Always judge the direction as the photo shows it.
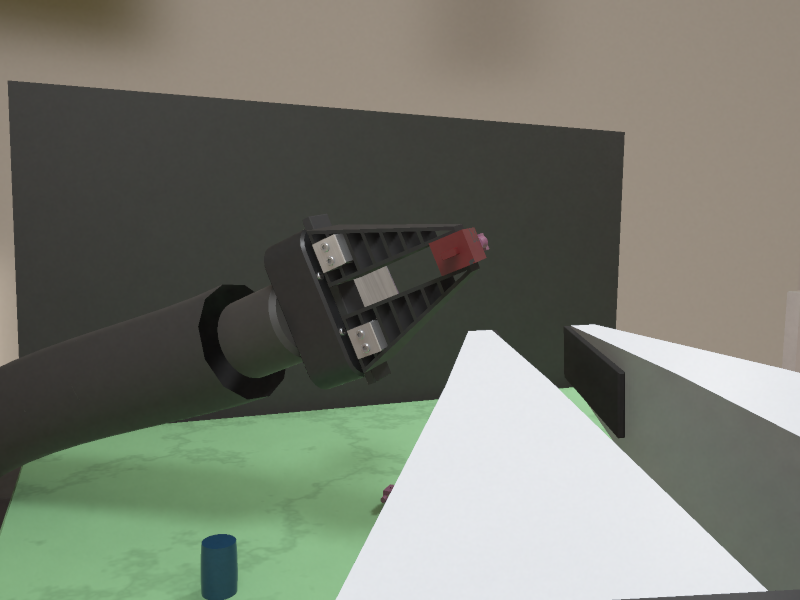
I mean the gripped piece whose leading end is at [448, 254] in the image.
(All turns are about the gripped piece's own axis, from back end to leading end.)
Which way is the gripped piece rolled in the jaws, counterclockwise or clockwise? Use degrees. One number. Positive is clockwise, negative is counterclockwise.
0
